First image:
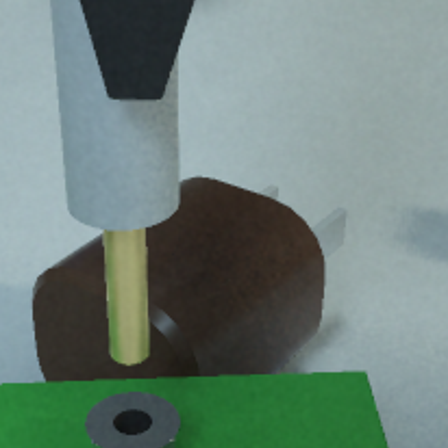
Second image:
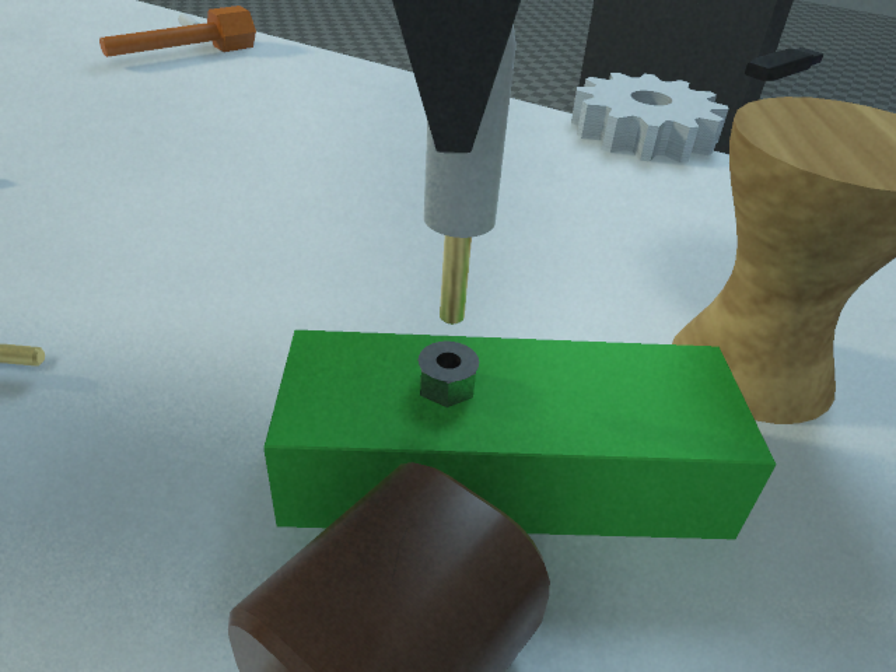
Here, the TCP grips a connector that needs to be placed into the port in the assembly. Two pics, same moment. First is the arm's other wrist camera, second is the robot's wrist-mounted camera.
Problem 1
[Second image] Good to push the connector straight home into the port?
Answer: Yes. It's lined up and straight, so guide it straight in.
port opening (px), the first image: [132, 422]
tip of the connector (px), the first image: [130, 356]
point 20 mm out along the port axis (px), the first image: [125, 265]
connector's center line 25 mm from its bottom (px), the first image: [119, 131]
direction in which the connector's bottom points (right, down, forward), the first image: [0.04, 0.77, 0.63]
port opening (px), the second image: [448, 360]
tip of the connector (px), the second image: [451, 319]
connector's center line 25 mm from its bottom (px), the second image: [463, 173]
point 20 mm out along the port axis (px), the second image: [456, 259]
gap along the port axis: 8.8 mm
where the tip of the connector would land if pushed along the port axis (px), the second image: [448, 361]
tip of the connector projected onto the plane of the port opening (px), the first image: [133, 421]
